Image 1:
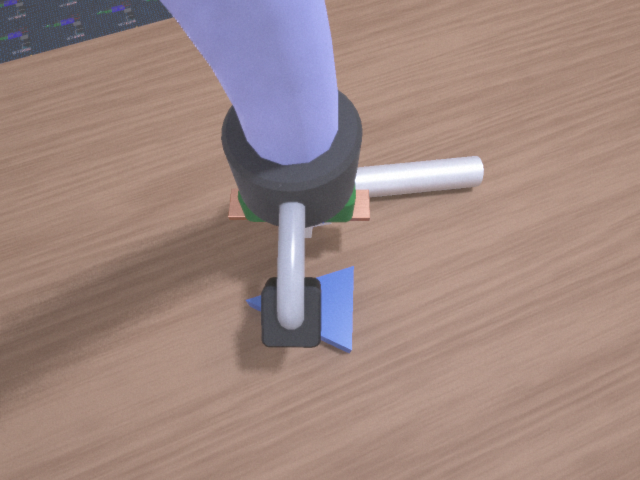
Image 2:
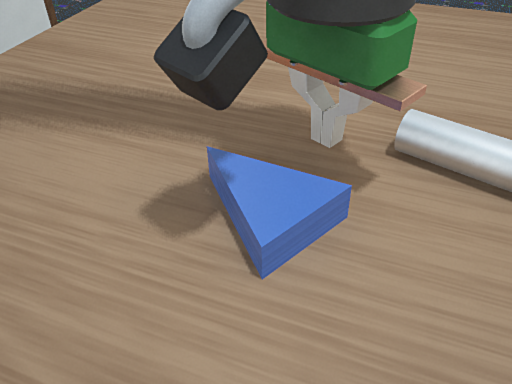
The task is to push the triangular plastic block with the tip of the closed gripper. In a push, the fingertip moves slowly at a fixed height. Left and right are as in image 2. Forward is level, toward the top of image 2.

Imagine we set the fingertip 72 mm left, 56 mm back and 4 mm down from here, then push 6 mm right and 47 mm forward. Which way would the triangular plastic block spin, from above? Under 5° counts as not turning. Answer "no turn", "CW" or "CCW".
CW
